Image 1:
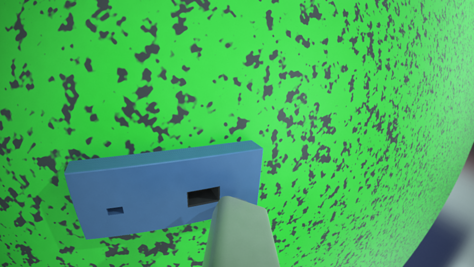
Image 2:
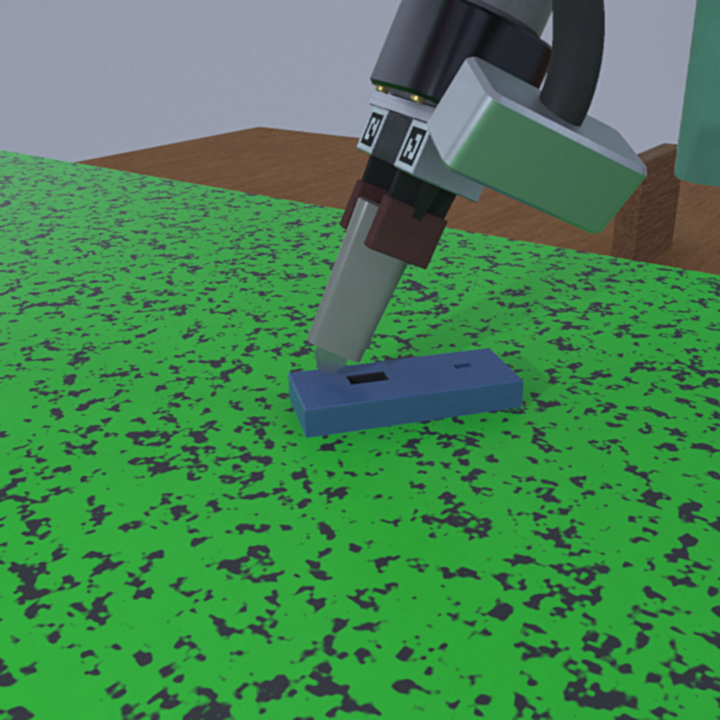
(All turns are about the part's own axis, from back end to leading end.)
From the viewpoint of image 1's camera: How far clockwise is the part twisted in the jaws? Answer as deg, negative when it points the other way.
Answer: 23
